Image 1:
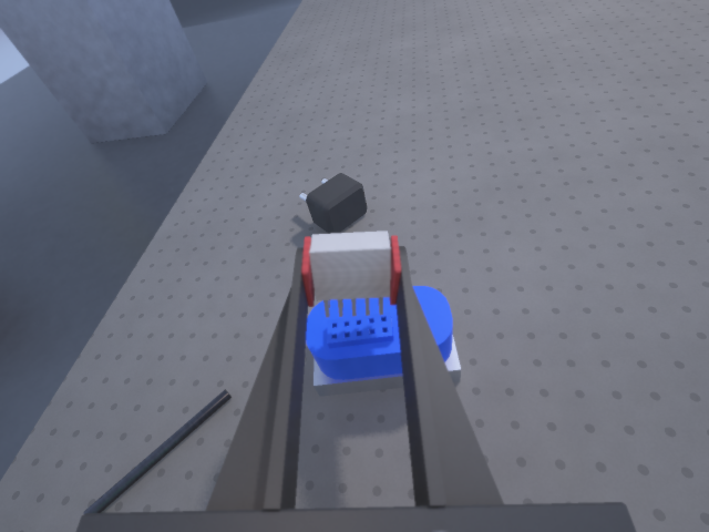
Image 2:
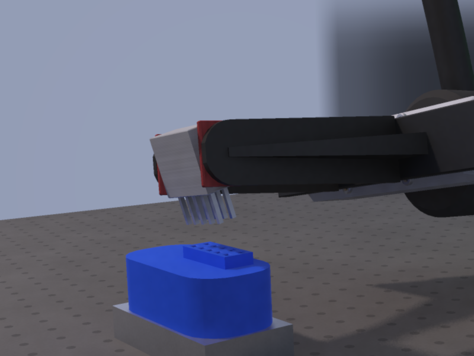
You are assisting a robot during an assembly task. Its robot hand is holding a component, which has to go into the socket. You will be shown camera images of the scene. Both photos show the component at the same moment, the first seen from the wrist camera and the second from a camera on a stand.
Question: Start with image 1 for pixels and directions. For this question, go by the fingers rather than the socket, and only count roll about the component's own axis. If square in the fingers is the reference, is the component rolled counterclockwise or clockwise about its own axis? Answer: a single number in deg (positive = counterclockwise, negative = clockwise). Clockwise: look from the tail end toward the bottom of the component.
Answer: -0.3
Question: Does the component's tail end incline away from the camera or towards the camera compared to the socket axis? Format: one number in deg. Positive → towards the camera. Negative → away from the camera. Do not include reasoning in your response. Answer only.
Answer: -10.6
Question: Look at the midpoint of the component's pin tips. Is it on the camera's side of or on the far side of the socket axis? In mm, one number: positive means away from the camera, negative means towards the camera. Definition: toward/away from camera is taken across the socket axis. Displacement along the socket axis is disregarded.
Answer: +1.8
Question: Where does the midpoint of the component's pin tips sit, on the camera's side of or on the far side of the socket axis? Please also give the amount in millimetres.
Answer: 1.8 mm to the far side
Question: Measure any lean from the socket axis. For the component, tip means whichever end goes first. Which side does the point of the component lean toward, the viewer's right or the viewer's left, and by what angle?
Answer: The viewer's left, 10.1°
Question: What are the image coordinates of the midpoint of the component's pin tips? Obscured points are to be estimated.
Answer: (354, 310)
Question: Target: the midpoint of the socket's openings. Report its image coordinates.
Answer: (359, 327)
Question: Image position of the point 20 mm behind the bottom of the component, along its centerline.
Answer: (351, 268)
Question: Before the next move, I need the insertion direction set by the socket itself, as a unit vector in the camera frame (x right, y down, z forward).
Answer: [0.18, 0.65, 0.74]
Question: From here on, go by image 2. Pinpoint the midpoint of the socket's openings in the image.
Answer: (216, 249)
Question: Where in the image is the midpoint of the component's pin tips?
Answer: (210, 221)
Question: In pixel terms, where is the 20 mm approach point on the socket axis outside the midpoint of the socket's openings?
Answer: (214, 189)
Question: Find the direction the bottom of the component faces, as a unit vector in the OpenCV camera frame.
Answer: [0.30, 0.95, 0.12]
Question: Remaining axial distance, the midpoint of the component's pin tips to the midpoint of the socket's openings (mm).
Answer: 9.7 mm
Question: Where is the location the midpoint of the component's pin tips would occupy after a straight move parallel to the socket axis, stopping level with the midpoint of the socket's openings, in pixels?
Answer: (212, 249)
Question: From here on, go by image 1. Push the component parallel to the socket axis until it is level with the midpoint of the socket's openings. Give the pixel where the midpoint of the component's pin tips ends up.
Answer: (358, 323)
